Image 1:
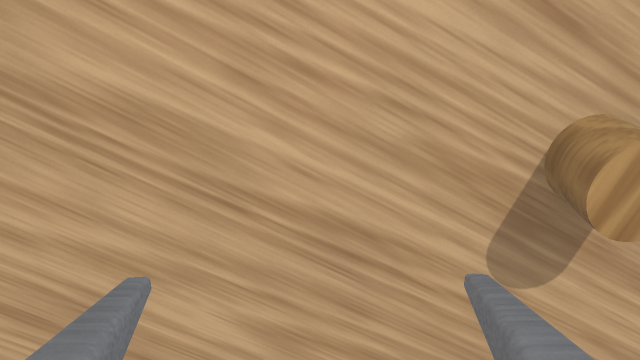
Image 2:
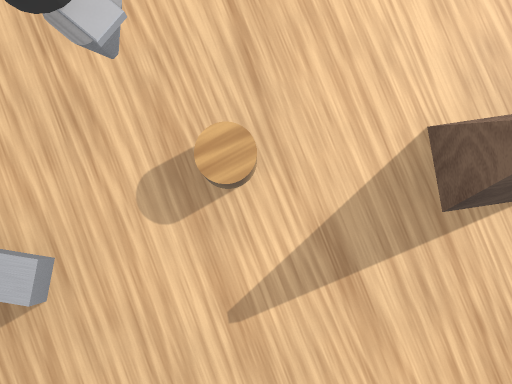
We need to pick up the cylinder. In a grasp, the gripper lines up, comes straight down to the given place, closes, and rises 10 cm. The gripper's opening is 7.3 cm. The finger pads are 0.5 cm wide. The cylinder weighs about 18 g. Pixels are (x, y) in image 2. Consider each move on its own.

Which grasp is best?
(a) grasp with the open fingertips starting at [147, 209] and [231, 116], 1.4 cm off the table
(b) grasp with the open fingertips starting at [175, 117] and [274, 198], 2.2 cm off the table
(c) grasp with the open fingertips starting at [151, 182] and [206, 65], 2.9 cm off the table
(b)

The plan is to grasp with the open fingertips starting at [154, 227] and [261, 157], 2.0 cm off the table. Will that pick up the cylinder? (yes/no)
no

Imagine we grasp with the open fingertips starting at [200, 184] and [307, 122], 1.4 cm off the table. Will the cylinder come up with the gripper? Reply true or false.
true

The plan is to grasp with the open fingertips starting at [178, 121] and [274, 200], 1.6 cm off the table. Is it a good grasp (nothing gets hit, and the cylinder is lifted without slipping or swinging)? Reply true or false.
true

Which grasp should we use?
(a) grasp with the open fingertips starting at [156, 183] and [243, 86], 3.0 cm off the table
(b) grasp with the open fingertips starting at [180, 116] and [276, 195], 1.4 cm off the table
(b)

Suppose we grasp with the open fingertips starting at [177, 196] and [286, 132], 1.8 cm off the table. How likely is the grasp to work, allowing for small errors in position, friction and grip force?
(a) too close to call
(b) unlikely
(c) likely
c

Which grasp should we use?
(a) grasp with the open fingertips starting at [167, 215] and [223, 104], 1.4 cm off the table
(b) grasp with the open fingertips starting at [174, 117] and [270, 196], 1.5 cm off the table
(b)
